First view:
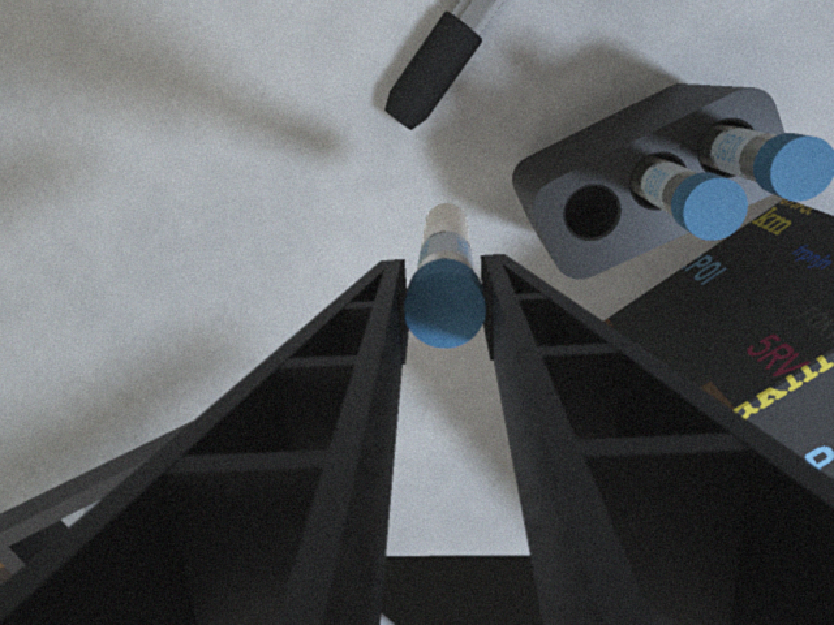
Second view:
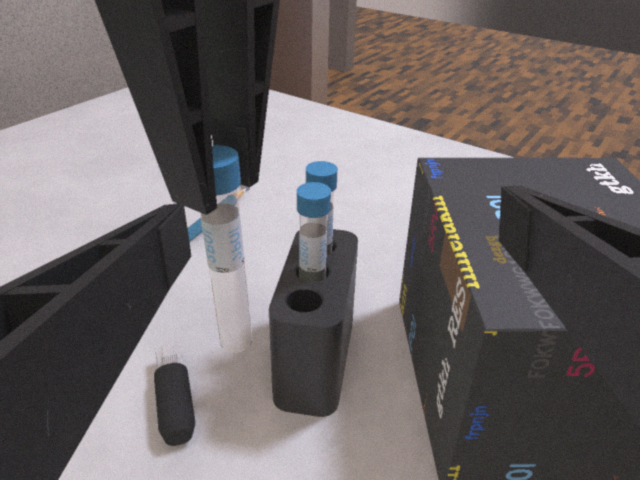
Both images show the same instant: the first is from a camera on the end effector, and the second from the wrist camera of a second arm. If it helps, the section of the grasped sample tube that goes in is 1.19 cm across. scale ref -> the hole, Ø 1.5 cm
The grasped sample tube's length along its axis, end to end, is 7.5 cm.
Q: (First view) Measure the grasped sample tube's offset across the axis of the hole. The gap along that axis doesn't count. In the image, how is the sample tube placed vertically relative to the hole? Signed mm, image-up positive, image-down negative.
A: -1 mm
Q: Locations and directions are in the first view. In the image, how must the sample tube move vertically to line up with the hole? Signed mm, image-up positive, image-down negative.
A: +1 mm
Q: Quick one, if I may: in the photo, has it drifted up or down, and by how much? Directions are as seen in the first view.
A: Down, 1 mm
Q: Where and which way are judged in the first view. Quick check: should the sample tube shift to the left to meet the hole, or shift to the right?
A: It should shift to the right.
